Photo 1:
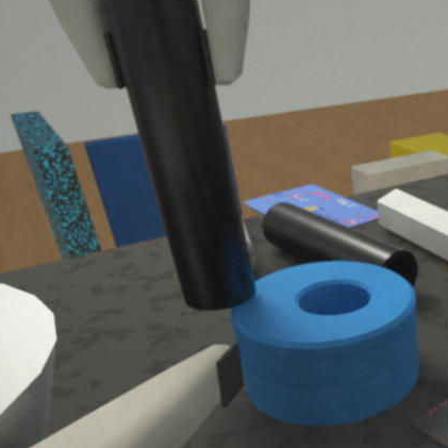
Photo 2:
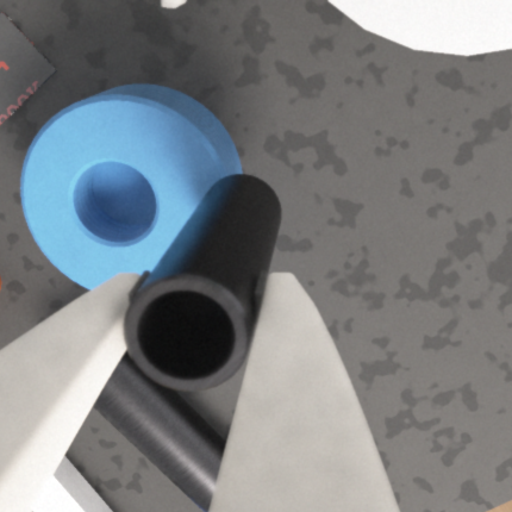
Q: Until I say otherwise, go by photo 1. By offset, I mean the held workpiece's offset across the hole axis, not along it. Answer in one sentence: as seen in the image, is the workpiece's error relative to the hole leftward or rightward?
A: Its error is leftward.
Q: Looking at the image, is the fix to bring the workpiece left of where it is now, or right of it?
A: The fix is to bring it right.
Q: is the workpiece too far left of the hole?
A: yes
